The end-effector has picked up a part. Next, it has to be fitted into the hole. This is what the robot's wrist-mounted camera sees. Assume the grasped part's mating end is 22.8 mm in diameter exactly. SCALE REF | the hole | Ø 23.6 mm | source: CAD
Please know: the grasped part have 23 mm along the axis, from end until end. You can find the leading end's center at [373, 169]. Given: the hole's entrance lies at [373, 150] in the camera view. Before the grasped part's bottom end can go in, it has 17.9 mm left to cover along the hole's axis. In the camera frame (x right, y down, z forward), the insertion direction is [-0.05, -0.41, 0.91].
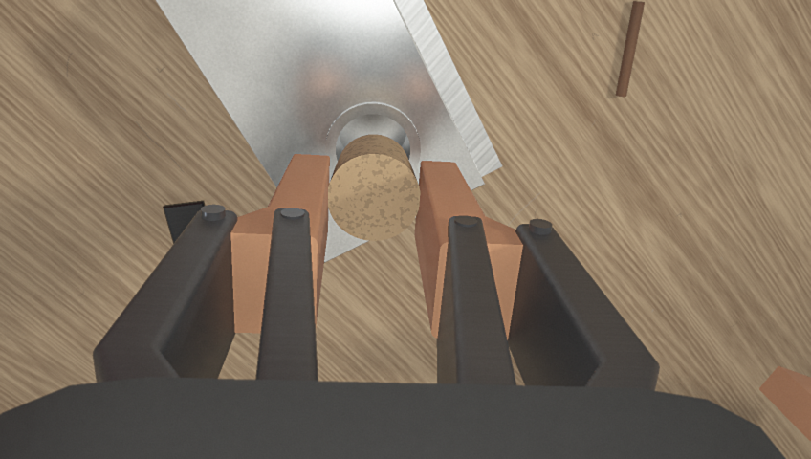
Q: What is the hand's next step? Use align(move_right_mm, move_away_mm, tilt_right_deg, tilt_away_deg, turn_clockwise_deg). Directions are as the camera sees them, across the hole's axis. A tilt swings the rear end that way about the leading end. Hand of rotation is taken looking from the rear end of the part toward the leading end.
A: align(0.0, 0.1, 0, 0, 0)
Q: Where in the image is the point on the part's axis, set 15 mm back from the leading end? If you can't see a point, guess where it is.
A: [373, 187]
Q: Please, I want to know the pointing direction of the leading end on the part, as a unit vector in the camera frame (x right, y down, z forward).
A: [-0.05, -0.41, 0.91]
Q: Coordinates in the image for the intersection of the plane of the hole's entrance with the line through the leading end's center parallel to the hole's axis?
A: [373, 150]
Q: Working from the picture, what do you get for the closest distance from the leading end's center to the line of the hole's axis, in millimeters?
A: 0.1
